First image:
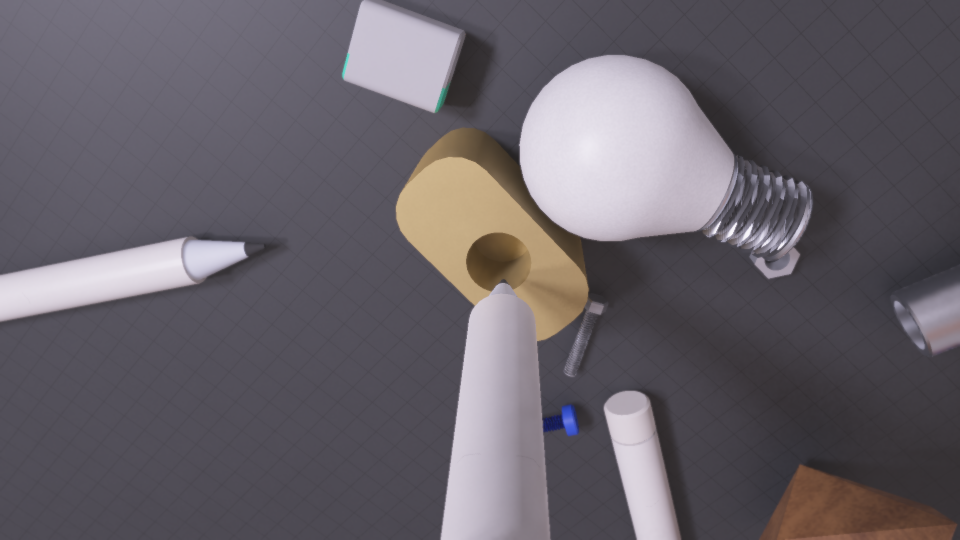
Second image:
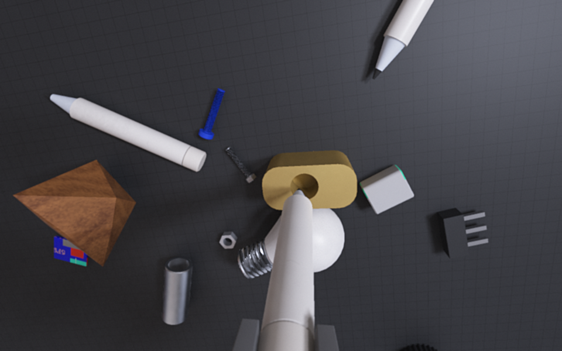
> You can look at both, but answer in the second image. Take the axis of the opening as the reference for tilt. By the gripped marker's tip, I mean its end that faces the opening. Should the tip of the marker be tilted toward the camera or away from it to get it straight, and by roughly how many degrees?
Away from the camera, 2°
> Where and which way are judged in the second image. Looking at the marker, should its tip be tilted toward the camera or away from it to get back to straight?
away
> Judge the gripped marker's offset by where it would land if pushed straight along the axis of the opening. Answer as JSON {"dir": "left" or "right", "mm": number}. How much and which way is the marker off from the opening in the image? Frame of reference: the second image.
{"dir": "left", "mm": 3.6}
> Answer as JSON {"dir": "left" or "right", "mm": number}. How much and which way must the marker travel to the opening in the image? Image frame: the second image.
{"dir": "right", "mm": 3.6}
